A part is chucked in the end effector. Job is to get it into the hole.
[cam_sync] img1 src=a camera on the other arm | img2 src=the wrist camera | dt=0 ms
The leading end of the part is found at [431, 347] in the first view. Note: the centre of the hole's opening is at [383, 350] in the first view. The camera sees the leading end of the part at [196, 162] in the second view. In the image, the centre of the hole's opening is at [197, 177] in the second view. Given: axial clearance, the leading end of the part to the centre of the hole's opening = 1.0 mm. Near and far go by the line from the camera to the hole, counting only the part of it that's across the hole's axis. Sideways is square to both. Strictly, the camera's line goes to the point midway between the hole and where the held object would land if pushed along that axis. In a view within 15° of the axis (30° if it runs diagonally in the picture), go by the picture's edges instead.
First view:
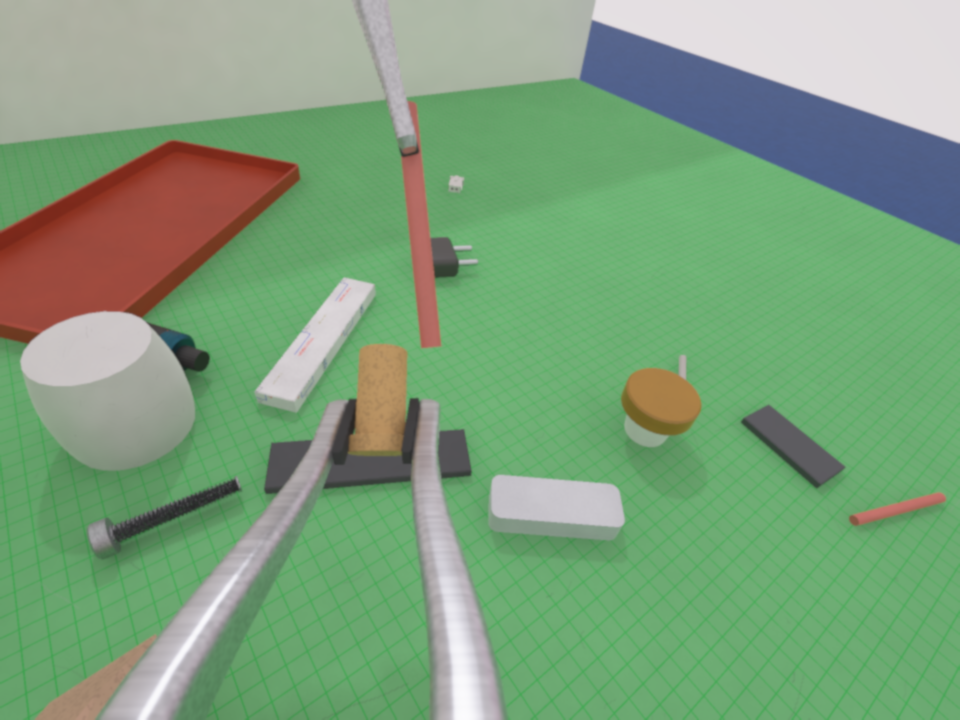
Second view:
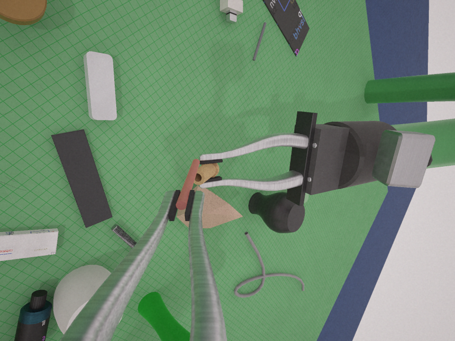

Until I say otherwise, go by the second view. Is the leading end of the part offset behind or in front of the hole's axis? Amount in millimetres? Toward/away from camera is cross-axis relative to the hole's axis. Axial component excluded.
in front, 6.5 mm
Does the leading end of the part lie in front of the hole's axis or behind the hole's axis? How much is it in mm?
in front, 6.5 mm
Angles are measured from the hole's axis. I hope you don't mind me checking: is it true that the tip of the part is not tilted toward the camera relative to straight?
Yes
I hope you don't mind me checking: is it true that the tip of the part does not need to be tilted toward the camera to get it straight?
No
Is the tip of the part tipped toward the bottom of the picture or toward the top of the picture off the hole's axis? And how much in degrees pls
up, 15 degrees
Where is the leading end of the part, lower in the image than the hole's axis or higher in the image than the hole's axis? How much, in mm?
higher, 10.0 mm
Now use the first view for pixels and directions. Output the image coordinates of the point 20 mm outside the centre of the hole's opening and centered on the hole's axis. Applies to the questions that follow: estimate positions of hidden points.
[386, 277]
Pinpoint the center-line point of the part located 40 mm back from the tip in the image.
[414, 187]
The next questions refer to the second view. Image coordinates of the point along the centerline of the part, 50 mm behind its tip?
[184, 195]
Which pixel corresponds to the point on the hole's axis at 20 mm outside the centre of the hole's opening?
[184, 186]
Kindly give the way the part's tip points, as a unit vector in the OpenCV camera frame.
[0.00, -0.39, 0.92]
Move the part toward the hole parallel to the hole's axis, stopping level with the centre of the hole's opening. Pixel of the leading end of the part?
[196, 161]
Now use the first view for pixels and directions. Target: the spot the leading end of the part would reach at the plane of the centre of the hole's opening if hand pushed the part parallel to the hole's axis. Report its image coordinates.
[431, 350]
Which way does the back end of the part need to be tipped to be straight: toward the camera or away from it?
The back end needs to be tipped away from the camera.
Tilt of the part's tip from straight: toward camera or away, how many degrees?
Away, 18°
